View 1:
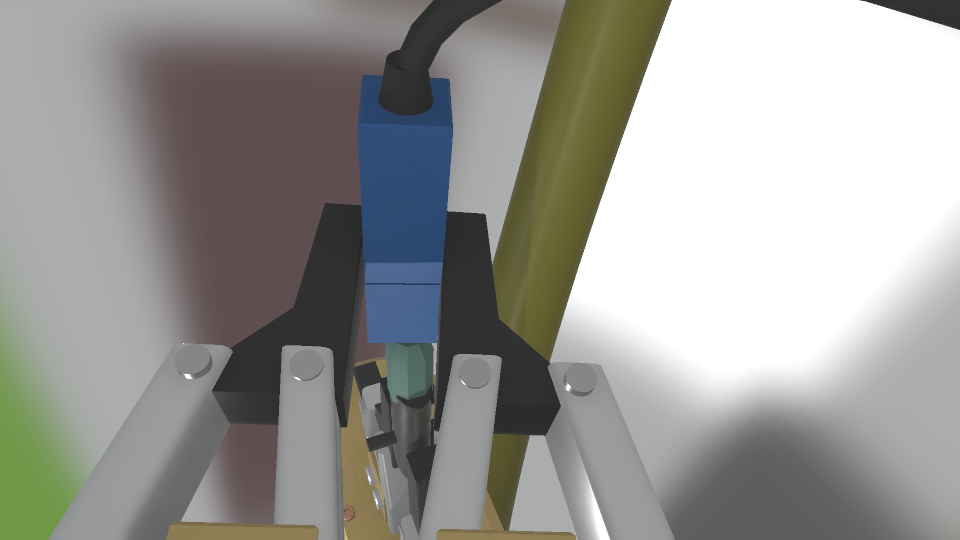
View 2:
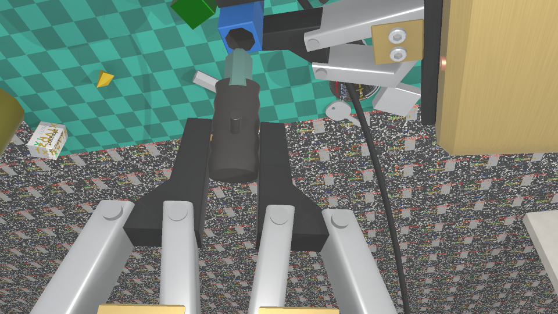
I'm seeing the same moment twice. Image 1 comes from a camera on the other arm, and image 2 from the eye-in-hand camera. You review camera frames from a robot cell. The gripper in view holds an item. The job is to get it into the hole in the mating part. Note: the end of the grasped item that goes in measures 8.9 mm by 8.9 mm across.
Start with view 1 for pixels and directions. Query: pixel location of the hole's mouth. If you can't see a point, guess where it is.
(402, 317)
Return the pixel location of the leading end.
(409, 335)
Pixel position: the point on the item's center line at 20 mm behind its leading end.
(410, 392)
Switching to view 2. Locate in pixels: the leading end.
(239, 54)
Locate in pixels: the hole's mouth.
(240, 40)
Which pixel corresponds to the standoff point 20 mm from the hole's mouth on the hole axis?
(236, 80)
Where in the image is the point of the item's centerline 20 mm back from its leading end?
(237, 97)
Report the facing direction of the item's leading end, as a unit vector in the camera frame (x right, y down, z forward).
[-0.02, -0.82, 0.57]
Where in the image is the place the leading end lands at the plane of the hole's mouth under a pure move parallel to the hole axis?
(240, 43)
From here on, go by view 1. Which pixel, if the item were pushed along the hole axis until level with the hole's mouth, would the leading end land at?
(409, 316)
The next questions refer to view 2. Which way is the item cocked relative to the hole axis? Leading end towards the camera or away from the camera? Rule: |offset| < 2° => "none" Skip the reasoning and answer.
none
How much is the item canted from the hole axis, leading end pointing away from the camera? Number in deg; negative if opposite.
-1
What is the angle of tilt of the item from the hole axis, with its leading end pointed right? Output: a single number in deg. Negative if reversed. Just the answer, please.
-2
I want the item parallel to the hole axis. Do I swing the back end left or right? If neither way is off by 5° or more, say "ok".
ok
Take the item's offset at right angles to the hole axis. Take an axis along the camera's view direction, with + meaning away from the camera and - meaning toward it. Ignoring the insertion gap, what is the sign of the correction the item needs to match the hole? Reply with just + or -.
-
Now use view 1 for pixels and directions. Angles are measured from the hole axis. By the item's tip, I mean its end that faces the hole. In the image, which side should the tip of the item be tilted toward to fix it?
Right
